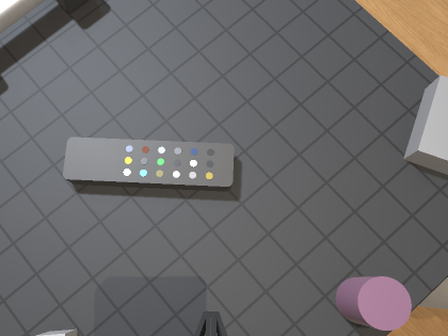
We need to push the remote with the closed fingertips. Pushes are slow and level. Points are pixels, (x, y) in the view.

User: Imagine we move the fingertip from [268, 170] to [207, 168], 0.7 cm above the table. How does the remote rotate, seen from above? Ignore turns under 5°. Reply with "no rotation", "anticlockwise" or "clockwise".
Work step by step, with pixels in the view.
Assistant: In the view, it goes mostly left.
The center of mass is at [150, 164].
The push's line passes through the center of mass.
Pushing left, through the center of mass, slides it with almost no turn.
Answer: no rotation
